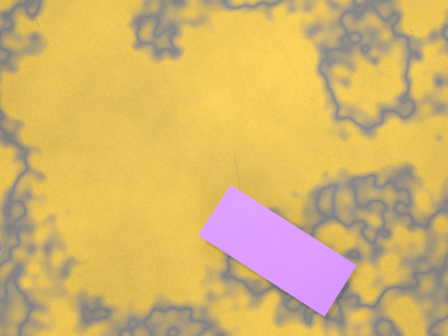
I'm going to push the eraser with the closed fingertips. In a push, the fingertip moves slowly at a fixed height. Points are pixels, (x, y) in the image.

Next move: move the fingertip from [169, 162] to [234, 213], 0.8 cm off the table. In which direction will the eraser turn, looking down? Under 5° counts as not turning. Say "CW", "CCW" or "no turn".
no turn
